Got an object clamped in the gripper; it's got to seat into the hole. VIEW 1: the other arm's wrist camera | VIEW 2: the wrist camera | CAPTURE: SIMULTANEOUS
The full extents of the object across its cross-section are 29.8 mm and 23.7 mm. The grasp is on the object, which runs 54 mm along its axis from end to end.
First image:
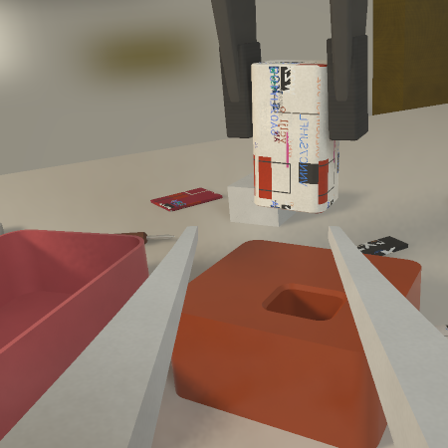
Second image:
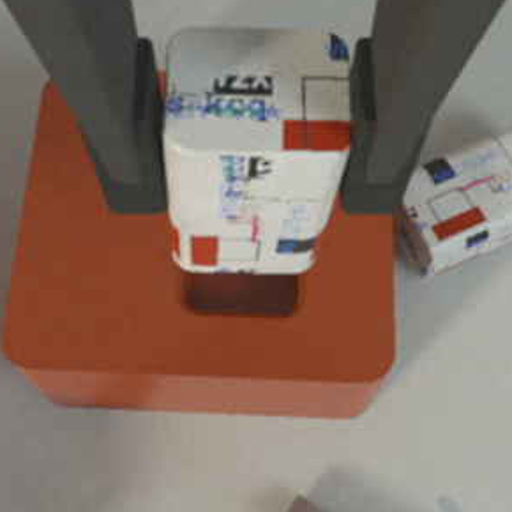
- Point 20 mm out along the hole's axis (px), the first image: (303, 259)
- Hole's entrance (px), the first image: (304, 300)
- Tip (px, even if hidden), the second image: (244, 219)
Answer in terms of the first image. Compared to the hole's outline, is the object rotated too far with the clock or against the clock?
against
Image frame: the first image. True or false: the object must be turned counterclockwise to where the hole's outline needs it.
False
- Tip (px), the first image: (296, 201)
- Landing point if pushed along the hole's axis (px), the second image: (246, 293)
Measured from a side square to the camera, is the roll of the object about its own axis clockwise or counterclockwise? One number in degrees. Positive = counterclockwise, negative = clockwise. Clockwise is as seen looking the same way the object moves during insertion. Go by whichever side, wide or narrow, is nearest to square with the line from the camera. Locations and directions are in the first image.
-21
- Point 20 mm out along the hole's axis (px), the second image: (240, 237)
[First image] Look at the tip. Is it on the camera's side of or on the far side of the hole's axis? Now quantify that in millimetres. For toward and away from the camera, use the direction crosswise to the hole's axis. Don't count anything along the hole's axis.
7.7 mm to the camera's side
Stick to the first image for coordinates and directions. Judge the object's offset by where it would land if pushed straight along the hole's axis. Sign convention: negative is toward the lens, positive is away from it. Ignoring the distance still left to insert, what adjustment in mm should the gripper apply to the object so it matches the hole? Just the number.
7.7
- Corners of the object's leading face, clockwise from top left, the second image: (178, 170), (310, 173), (313, 271), (174, 269)
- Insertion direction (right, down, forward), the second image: [0.00, 0.44, 0.90]
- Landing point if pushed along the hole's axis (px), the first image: (301, 309)
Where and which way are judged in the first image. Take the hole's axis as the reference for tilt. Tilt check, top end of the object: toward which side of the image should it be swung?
Left
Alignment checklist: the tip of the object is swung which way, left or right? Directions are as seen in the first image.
left
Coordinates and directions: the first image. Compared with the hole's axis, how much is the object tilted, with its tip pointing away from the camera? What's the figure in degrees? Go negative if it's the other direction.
1
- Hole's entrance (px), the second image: (241, 265)
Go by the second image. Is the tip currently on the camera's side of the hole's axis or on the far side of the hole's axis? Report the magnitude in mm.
7.8 mm to the camera's side
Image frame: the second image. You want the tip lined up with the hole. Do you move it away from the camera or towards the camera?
Away
